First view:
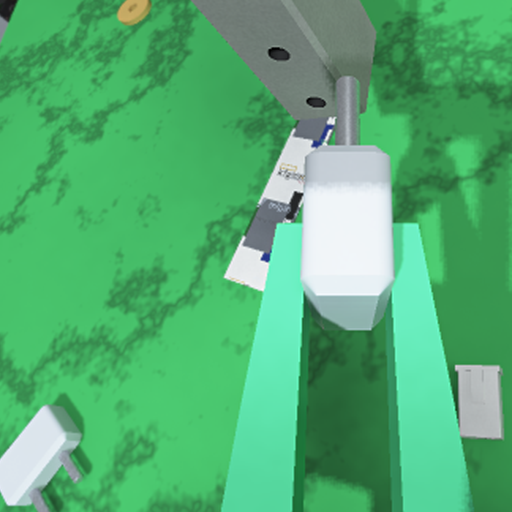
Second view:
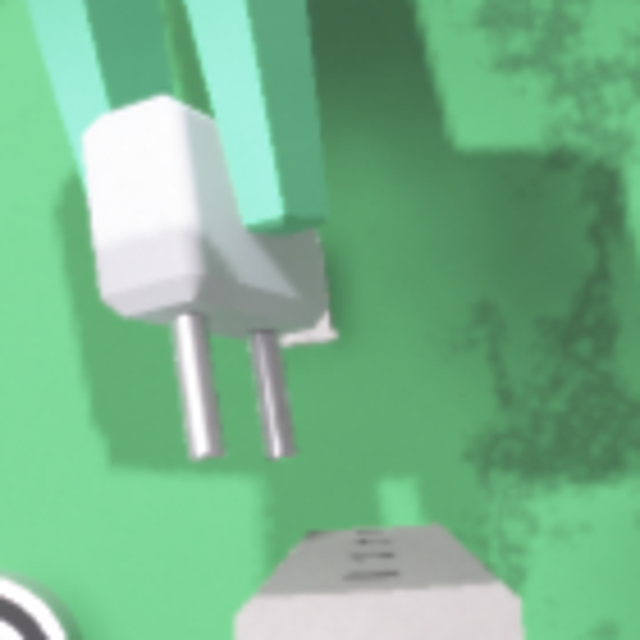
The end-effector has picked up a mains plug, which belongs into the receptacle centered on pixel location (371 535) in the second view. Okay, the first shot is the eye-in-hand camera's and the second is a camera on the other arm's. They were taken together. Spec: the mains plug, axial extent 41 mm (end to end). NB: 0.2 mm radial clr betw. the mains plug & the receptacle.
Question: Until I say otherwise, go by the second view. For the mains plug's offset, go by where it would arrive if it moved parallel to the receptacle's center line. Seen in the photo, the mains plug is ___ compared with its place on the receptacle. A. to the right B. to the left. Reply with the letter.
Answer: B

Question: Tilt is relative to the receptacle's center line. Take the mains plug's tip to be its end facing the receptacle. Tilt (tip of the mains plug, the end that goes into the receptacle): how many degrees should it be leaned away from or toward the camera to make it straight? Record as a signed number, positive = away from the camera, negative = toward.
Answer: 3.9°

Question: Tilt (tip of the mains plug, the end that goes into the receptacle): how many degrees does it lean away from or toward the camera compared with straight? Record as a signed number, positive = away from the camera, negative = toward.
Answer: -3.9°

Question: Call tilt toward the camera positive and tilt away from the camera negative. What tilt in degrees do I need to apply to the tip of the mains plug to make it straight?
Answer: -3.9°

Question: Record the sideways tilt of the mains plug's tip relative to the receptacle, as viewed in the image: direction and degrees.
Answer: Right, 6.4°

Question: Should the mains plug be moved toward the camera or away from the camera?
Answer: away from the camera
